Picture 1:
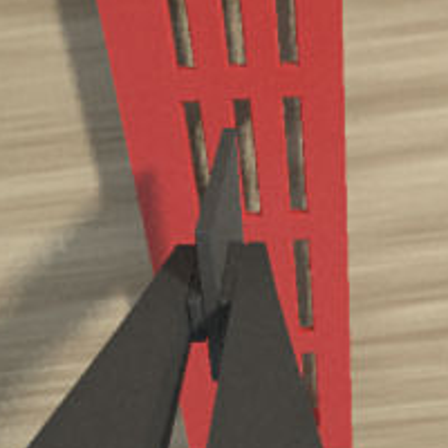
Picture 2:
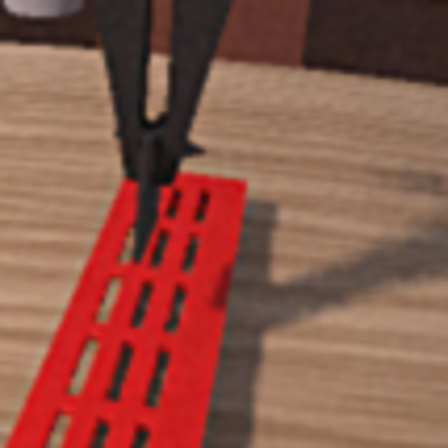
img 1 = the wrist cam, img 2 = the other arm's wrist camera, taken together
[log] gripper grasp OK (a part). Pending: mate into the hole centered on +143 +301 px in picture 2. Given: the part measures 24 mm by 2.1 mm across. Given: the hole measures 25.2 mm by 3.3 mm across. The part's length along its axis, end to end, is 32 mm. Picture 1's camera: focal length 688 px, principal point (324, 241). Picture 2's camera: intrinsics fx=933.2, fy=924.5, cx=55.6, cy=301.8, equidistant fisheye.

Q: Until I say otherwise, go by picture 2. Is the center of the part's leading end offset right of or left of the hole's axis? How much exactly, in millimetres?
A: 0.6 mm left
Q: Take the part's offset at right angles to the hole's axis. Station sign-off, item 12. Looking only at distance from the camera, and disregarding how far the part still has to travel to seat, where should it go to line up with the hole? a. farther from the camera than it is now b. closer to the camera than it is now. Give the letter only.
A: a
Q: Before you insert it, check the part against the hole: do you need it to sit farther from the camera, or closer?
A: Farther
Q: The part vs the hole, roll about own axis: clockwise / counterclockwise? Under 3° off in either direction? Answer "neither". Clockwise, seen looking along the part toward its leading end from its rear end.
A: neither
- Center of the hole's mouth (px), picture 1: (246, 161)
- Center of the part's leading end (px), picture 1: (234, 194)
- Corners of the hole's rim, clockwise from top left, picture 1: (230, 100), (248, 100), (260, 217), (244, 217)
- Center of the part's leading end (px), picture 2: (145, 241)
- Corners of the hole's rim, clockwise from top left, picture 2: (145, 276), (156, 278), (141, 327), (128, 325)
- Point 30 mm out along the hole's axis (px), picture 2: (150, 205)
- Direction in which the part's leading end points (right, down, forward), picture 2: [-0.01, 0.83, 0.56]
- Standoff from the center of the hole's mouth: 21.3 mm
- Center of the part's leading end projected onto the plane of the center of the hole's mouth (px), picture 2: (140, 309)
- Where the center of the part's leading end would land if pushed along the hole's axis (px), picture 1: (244, 142)
